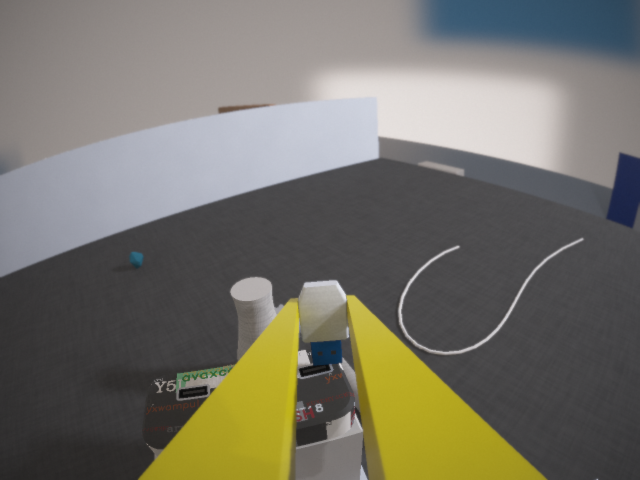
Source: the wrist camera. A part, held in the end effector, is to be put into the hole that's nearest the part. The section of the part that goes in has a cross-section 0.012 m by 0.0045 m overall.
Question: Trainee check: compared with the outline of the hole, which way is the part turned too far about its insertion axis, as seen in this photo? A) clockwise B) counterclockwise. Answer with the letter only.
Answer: A
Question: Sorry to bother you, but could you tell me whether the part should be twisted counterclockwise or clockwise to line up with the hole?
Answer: Counterclockwise
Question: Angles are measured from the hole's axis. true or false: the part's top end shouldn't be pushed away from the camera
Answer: true
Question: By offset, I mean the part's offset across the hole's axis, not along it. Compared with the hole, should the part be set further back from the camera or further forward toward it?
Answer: Further forward
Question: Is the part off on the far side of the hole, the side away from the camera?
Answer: Yes
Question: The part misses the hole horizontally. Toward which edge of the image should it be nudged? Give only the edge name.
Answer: left
